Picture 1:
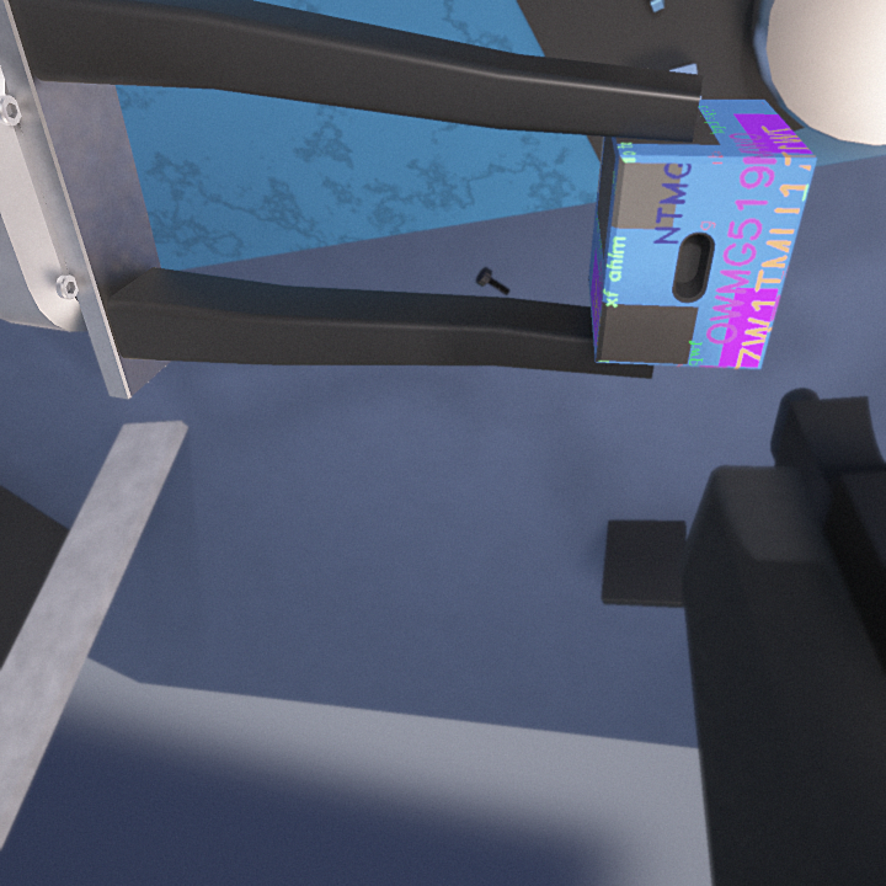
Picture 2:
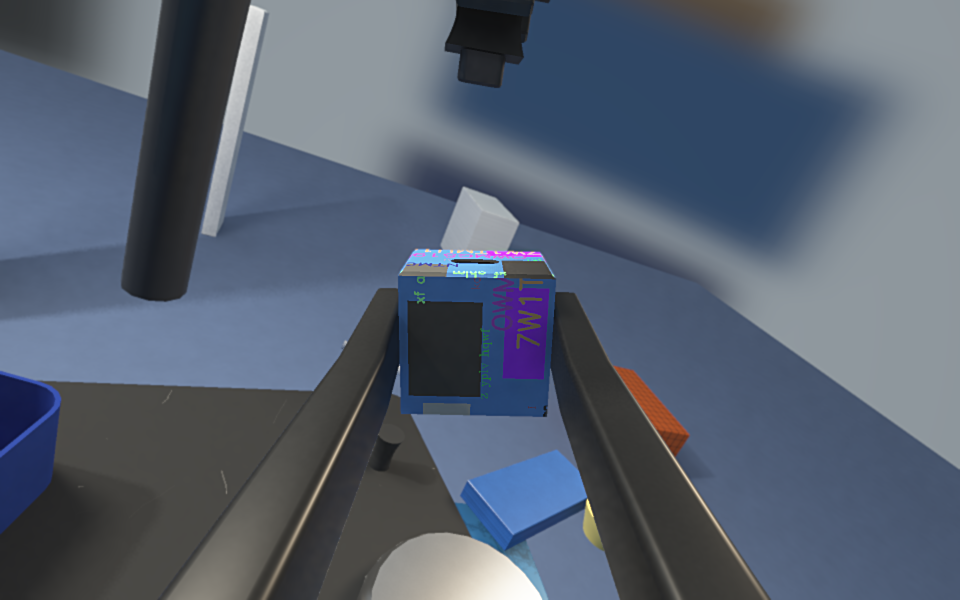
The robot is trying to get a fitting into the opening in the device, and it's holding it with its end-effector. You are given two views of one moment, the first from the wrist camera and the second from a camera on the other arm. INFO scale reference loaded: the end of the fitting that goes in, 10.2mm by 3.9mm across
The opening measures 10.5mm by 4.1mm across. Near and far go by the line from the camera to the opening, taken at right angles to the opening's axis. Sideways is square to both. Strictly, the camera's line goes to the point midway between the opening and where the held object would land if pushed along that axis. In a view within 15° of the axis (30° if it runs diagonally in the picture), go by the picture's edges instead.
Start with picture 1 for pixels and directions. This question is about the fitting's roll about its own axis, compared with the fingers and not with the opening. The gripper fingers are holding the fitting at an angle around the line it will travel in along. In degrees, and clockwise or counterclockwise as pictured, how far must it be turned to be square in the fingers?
7 degrees, clockwise
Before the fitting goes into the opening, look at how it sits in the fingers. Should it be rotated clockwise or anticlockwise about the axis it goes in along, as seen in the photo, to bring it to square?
It should be rotated clockwise.
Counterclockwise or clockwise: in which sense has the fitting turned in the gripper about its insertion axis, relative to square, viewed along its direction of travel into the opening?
Counterclockwise
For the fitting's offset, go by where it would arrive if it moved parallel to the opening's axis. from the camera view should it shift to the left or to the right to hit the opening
to the left
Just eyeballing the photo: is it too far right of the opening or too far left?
It's too far right.
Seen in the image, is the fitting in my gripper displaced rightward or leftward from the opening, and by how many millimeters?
Rightward, 4.4 mm
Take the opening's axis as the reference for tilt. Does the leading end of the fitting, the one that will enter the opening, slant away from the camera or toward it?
toward
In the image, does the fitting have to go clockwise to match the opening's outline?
Yes.
